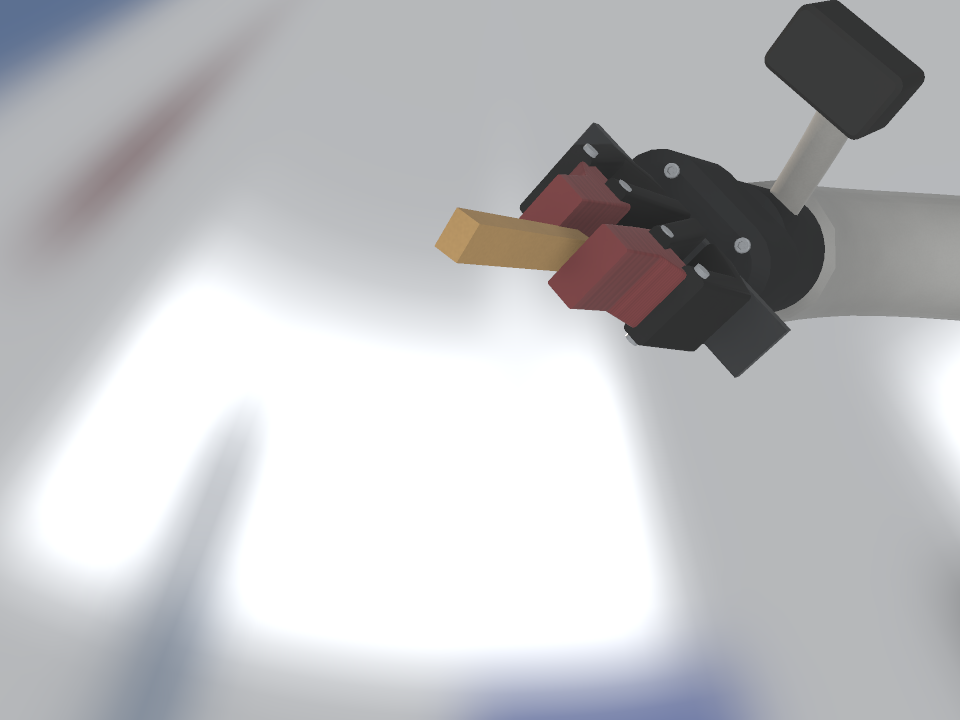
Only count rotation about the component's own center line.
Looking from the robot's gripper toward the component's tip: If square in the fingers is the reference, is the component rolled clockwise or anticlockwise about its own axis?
Clockwise
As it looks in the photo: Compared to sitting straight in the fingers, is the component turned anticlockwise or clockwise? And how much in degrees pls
Anticlockwise, 12°
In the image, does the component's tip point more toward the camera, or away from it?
Toward
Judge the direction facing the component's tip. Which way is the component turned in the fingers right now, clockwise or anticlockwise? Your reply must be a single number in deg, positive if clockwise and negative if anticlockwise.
-12
